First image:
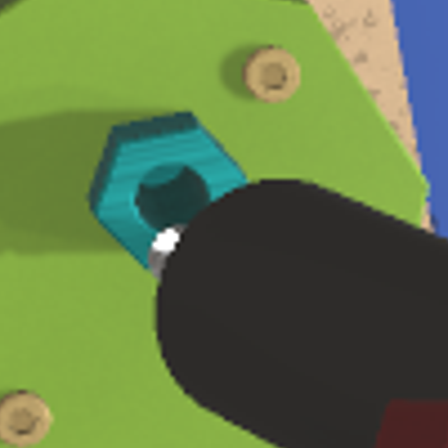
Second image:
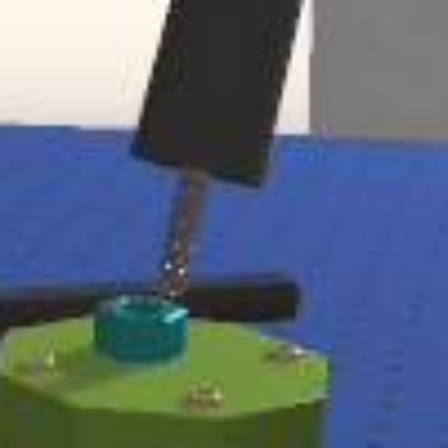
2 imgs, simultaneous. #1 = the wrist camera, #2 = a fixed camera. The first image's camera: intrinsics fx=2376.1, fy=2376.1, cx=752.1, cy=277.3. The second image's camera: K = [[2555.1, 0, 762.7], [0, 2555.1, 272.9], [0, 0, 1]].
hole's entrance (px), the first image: [171, 199]
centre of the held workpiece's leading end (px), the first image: [176, 255]
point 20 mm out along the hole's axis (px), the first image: [193, 252]
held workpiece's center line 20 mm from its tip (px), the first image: [269, 300]
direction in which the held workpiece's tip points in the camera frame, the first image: [-0.60, -0.20, 0.77]
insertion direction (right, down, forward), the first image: [-0.32, -0.26, 0.91]
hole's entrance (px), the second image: [141, 306]
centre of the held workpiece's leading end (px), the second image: [166, 293]
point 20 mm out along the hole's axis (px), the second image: [150, 189]
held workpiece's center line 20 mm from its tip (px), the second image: [194, 175]
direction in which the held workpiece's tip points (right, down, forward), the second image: [-0.22, 0.97, -0.07]
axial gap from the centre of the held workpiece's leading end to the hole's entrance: 3.4 mm
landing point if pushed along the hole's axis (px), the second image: [164, 312]
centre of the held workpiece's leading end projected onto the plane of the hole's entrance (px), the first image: [173, 246]
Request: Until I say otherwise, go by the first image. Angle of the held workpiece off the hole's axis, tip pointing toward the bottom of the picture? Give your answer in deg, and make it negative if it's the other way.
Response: +1
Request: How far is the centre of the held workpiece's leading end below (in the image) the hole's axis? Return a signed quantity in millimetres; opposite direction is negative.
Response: +4.6
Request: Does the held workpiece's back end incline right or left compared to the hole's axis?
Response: right
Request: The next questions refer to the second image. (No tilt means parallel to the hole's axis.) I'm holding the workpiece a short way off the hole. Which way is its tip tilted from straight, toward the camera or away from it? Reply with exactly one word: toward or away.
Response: toward
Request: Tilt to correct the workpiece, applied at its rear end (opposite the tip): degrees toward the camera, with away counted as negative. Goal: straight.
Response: 16°
